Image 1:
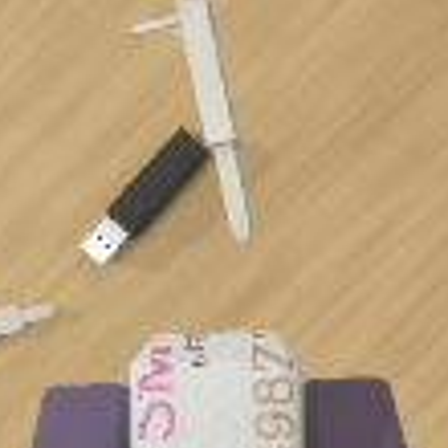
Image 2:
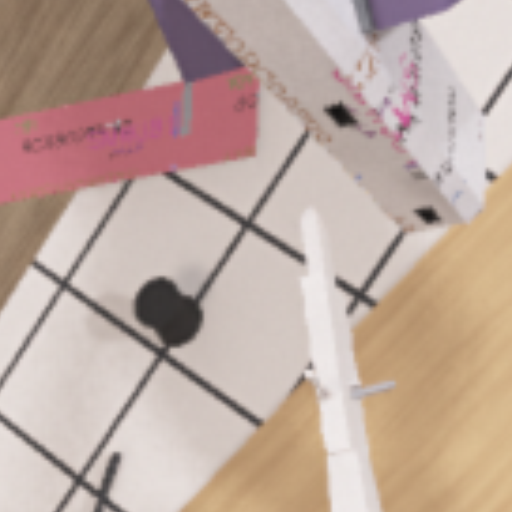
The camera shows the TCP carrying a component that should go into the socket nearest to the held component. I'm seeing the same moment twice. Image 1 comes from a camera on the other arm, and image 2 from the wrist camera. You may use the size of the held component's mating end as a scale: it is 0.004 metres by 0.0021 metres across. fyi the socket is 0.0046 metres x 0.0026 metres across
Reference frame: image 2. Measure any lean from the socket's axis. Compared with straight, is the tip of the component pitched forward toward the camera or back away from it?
The tip is pitched back away from the camera.
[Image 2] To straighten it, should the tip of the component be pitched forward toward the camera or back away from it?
The tip should be pitched forward toward the camera.
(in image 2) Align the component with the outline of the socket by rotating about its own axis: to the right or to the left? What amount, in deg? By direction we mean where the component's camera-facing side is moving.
Can't tell exactly from this view: somewhere between 44° left and 4° right. I'd look again from closer, or from another side.
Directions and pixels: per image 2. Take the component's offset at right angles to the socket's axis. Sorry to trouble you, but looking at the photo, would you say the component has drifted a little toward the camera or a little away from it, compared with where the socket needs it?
away
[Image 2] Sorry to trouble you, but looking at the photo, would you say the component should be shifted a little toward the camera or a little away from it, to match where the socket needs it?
toward
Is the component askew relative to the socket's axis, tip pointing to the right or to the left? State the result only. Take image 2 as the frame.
left
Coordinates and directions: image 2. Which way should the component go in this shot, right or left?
It should go right.
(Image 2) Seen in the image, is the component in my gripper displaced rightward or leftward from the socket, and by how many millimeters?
Leftward, 3 mm
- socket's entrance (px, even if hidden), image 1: (211, 349)
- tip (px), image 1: (244, 242)
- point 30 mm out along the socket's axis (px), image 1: (205, 74)
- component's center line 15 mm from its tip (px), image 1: (216, 107)
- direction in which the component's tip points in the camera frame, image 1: [0.21, 0.98, 0.05]
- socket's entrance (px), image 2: (340, 115)
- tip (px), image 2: (312, 212)
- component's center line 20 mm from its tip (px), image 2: (334, 360)
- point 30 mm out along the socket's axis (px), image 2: (336, 350)
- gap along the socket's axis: 12 mm
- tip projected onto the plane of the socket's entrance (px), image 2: (313, 122)
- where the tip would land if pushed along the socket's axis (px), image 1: (247, 348)
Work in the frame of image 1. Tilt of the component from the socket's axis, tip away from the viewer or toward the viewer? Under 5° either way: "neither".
neither
